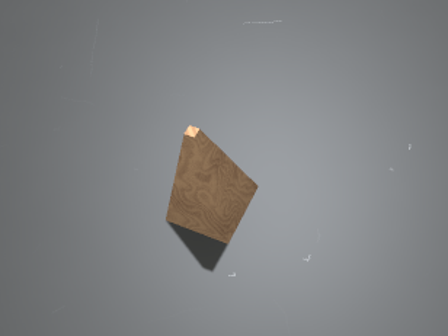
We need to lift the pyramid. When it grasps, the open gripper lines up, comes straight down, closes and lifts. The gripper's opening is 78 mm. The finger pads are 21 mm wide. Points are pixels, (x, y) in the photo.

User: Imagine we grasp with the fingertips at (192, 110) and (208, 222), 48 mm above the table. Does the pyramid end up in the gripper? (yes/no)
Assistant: yes
